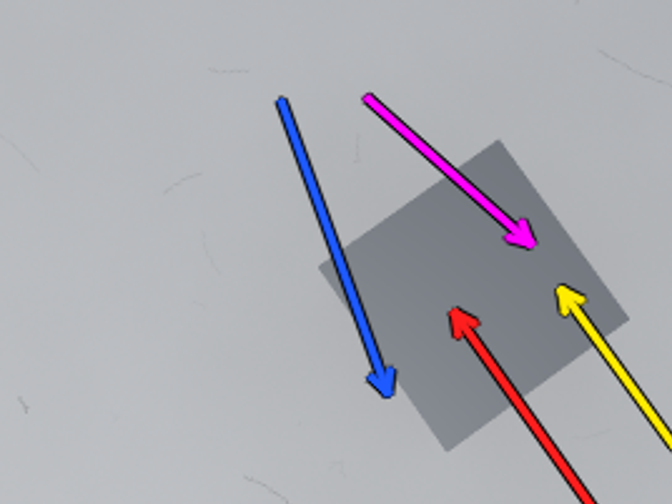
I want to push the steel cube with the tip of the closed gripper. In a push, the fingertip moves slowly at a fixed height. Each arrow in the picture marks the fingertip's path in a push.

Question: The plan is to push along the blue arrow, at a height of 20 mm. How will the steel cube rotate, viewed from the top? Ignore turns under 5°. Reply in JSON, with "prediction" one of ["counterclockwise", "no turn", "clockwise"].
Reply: {"prediction": "counterclockwise"}
